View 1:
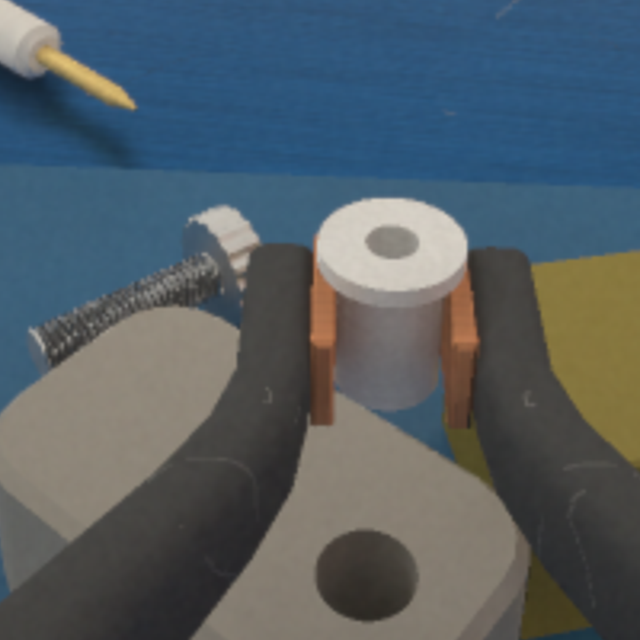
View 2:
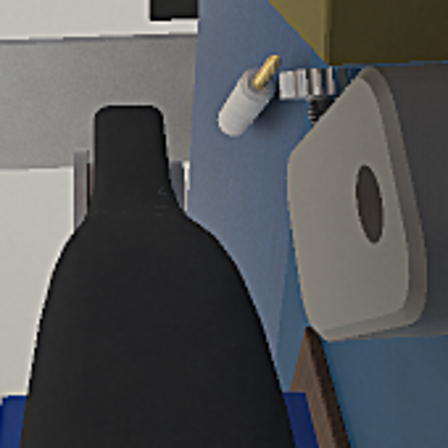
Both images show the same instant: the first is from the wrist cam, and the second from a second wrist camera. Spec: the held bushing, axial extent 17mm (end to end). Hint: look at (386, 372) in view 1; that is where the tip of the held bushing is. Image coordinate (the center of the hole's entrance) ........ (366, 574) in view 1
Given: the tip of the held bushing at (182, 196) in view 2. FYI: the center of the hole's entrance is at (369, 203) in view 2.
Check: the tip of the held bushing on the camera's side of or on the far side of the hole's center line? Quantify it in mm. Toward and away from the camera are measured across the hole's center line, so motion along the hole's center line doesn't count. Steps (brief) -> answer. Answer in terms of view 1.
View 1: tip at (386, 372), hole at (366, 574)
View 2: tip at (182, 196), hole at (369, 203)
Let g be the gap along the axis, d the offset away from view 1's camera, and s the offset to the right in view 1
s ≈ 0.9 mm
In view 1 it looks 19.2 mm out along the axis: 0.6 g + 0.8 d = 19.2
In view 2 it looks 27.5 mm out along the axis: 0.95 g + 0.23 d - 0.23 s = 27.5
Solving: g = 28.5 mm, d = 2.6 mm
So: far side, 2.6 mm
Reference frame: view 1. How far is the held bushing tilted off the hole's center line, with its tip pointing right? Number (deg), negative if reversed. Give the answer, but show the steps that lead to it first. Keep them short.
Tip at (386, 372)
10 mm back along its center line: (389, 295)
If it were straight, that would be at (390, 298)
The difference has a component of 0.5 px left
At about 9.92 px/mm, that's 0.5 / 9.92 = 0.1 mm
Its back end leans asin(0.1 / 10) = 1° that way, so its tip points right
So: 1
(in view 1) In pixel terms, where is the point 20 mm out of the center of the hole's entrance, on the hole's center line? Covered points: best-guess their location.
(373, 448)
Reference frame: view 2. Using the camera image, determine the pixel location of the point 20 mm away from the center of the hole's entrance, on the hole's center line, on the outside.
(240, 209)
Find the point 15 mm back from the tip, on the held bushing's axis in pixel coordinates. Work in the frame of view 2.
(86, 197)
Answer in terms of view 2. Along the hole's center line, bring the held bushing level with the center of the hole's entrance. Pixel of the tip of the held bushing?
(364, 187)
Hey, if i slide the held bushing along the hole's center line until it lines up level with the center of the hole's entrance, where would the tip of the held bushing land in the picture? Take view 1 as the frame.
(375, 555)
